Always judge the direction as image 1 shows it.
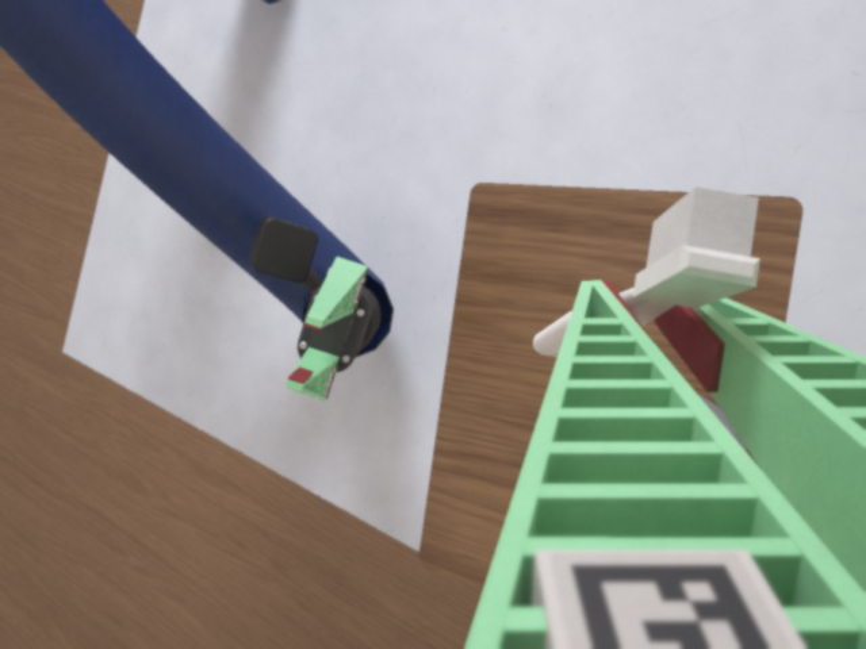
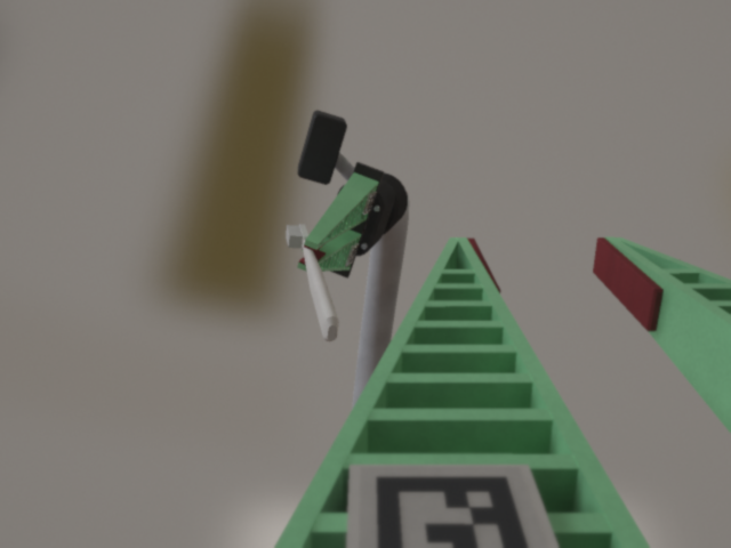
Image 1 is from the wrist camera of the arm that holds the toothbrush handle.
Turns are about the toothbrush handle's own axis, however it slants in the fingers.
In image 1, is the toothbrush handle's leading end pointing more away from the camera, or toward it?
away
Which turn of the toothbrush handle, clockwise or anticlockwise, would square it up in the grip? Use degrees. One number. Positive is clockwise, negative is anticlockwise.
-10
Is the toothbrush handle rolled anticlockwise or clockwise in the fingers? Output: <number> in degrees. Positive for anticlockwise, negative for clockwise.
-10
